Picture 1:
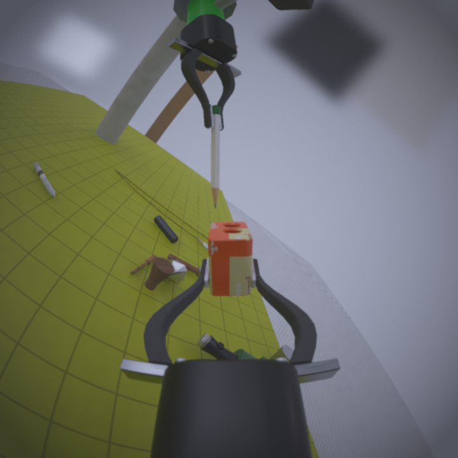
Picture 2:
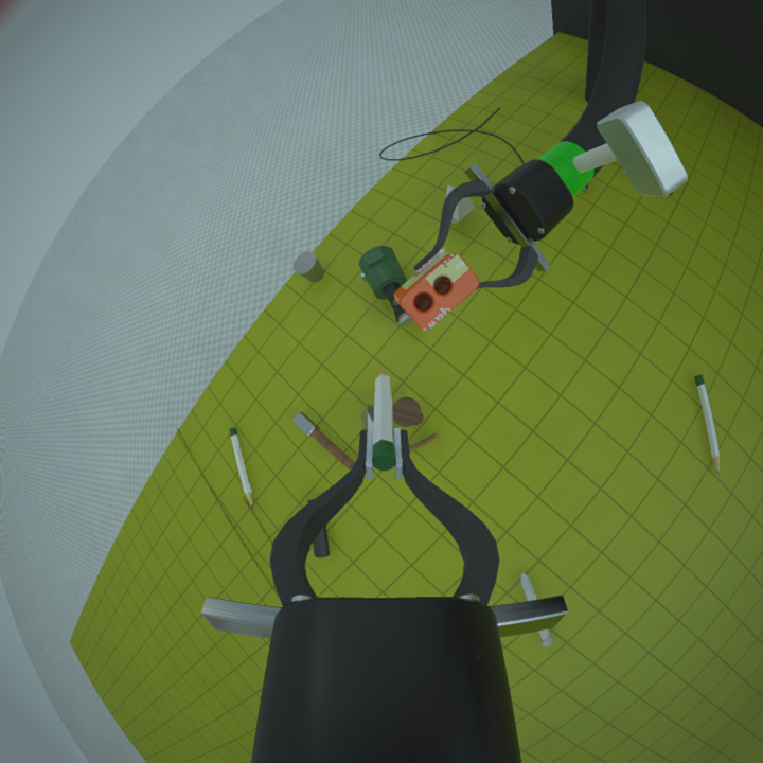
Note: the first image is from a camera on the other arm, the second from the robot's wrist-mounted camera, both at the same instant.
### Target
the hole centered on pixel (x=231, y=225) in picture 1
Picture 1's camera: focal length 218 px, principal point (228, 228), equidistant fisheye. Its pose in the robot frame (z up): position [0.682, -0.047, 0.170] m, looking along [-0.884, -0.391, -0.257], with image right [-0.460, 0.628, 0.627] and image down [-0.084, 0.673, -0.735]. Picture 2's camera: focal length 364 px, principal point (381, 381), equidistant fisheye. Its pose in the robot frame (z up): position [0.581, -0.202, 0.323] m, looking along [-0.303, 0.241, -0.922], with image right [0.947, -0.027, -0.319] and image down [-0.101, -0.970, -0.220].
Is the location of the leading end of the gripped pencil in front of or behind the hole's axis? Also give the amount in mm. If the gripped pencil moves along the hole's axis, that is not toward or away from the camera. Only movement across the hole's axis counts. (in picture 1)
Behind, 44.4 mm

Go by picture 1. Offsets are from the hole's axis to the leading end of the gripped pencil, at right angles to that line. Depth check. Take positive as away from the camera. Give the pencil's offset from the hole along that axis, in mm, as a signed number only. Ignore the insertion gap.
+44.4

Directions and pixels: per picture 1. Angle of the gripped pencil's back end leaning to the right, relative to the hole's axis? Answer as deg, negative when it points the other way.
+0.7

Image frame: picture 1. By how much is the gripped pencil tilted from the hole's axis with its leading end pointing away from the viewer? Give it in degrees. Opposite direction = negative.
-3.8

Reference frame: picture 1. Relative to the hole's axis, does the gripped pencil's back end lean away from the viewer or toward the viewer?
Away

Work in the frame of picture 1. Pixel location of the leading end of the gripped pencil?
(215, 208)

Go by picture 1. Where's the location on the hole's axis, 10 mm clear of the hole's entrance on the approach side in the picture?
(231, 211)

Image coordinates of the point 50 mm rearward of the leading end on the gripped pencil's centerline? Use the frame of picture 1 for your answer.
(215, 153)

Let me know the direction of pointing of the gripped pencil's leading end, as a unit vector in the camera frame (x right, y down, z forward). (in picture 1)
[0.00, 0.98, 0.18]

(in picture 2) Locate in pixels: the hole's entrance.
(423, 302)

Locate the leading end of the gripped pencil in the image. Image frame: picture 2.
(383, 369)

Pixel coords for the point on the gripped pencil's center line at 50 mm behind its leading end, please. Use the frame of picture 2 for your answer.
(383, 407)

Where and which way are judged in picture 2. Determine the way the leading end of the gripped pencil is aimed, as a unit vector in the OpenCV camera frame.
[0.00, -0.38, 0.93]

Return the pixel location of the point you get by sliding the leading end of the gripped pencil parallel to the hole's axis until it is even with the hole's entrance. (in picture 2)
(382, 367)

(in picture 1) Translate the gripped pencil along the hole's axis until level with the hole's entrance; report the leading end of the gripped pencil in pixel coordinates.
(215, 213)
